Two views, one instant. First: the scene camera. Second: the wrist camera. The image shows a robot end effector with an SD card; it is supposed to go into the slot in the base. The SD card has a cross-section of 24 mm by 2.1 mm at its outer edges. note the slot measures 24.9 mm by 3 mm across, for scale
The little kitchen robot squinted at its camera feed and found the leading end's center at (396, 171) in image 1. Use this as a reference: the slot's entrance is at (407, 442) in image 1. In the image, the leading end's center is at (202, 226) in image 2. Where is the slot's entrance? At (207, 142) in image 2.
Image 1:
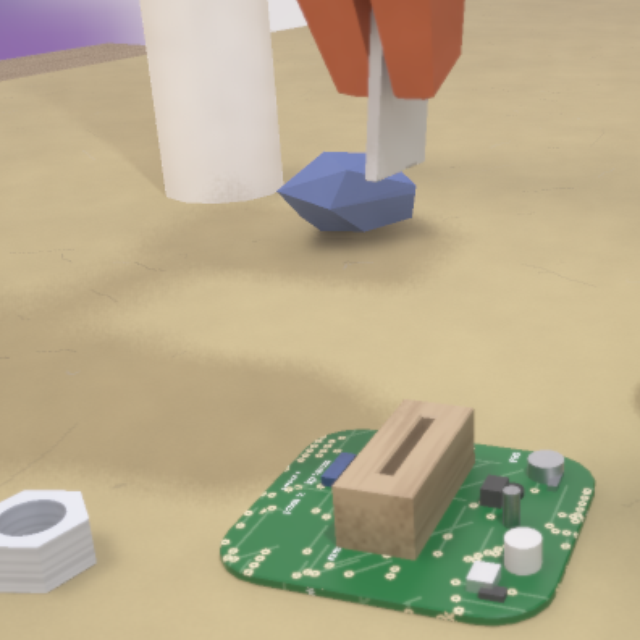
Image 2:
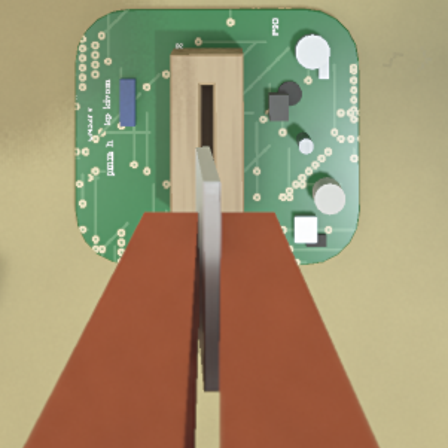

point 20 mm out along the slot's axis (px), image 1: (404, 351)
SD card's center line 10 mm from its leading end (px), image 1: (399, 114)
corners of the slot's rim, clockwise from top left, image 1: (421, 414), (435, 416), (392, 474), (377, 472)
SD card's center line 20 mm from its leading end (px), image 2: (208, 259)
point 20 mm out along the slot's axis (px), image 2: (205, 163)
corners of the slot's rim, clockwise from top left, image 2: (200, 84), (213, 84), (214, 199), (200, 199)
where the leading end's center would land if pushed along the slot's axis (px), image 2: (209, 147)
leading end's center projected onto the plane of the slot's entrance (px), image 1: (407, 445)
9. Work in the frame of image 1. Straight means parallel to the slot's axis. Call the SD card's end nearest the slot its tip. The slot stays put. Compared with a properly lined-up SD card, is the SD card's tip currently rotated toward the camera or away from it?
The tip is rotated 3° toward the camera.
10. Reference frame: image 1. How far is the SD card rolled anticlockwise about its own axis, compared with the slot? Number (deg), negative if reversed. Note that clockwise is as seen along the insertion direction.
0
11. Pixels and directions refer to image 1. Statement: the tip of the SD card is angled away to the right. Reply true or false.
false
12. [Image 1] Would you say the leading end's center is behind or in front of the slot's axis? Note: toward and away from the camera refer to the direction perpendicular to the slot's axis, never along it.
in front
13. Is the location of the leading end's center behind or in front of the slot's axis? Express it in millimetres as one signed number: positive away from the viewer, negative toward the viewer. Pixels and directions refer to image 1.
-1.2
